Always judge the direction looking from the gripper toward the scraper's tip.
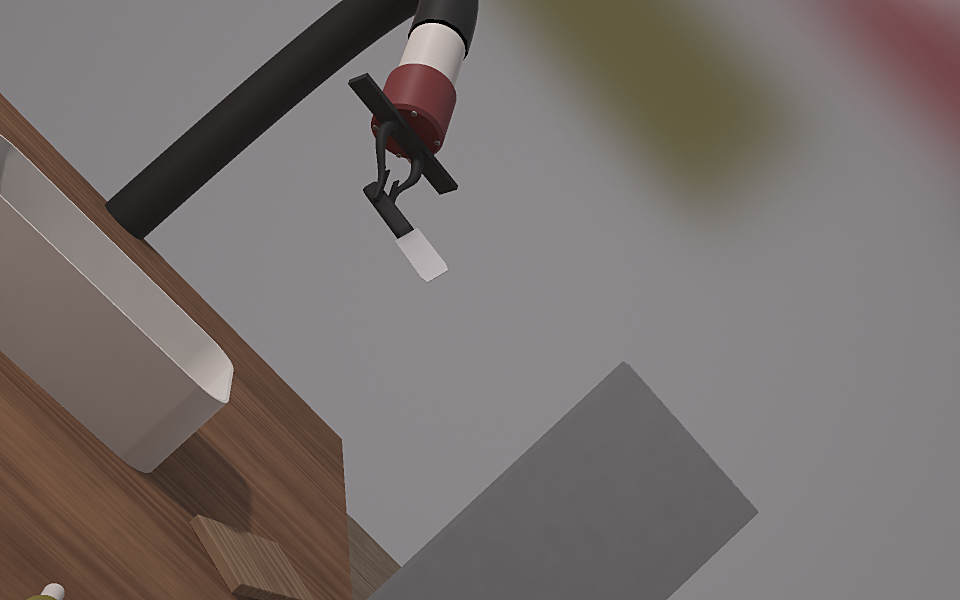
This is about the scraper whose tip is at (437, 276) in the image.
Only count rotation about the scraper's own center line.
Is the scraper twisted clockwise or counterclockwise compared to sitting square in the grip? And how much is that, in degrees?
12° counterclockwise
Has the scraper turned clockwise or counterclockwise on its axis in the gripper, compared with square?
counterclockwise
